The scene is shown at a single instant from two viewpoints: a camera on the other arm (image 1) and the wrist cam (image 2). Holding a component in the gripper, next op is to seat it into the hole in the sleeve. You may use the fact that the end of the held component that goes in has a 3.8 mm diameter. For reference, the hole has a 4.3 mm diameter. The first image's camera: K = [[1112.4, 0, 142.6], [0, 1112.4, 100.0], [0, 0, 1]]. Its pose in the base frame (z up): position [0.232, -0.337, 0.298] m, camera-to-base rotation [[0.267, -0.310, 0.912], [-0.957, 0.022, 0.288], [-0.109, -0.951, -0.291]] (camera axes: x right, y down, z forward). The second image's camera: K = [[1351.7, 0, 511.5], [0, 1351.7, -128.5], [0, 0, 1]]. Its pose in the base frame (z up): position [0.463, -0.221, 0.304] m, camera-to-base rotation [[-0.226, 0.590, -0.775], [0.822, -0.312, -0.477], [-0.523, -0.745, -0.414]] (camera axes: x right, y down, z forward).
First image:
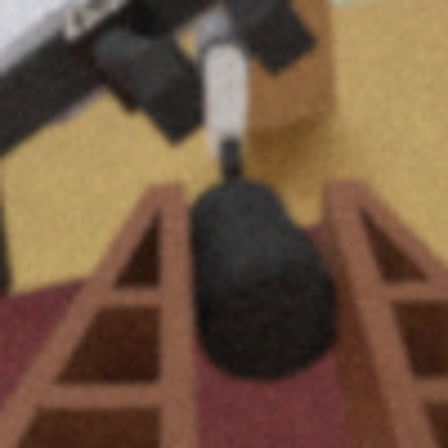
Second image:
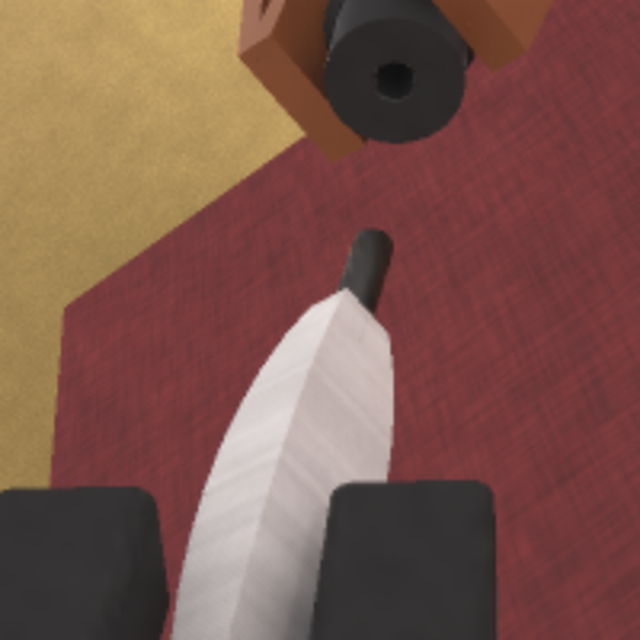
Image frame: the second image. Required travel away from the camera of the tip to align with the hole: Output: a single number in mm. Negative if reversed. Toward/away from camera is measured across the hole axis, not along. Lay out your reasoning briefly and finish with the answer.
The second image: tip at [374, 244], hole at [394, 81]
The first image: tip at [232, 174], hole at [236, 225]
Let g be the gap along the axis, d the offset away from the second image's camera, and s the offset to the right in the second image
s ≈ 0.3 mm
In the second image it looks 14.7 mm out along the axis: 0.49 g + 0.87 d = 14.7
In the first image it looks 7.6 mm out along the axis: 0.53 g - 0.75 d - 0.4 s = 7.6
Solving: g = 21.4 mm, d = 4.8 mm
=> -4.8

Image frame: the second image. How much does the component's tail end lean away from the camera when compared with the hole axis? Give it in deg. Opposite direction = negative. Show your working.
If it were straight, the component would be seen about 36° from end-on
It's seen about 41° from end-on
Its tail end leans 41 - 36 = 5° away from the camera, so its tip points toward the camera
=> 5

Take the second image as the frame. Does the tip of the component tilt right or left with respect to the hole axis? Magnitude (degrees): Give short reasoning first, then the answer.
Tip at [374, 244]
30 mm back along its center line: [287, 520]
If it were straight, that would be at [336, 500]
The difference has a component of 45.9 px left
At about 14.23 px/mm, that's 45.9 / 14.23 = 3.2 mm
Its tail end leans asin(3.2 / 30) = 6° that way, so its tip points right
=> Right, 6 degrees
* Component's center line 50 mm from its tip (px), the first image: [222, 52]
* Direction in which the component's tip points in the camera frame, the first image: [-0.04, 0.42, -0.91]
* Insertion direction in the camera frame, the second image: [-0.01, -0.34, 0.94]
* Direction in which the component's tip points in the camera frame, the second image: [0.11, -0.40, 0.91]
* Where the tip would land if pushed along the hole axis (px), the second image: [391, 122]
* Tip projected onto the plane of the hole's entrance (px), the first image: [258, 246]
